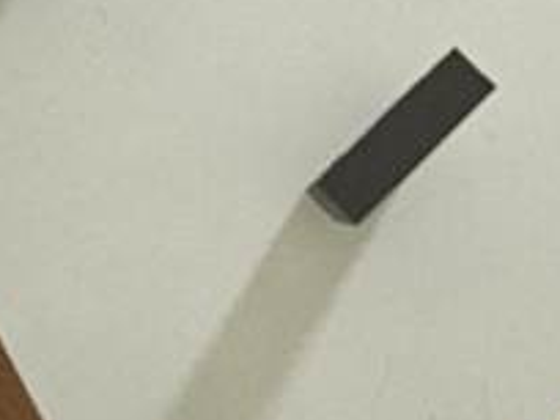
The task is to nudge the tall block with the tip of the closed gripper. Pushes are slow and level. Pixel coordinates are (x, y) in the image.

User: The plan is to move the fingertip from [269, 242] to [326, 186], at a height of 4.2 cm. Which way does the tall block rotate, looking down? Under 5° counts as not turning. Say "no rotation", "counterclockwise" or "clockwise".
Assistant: no rotation
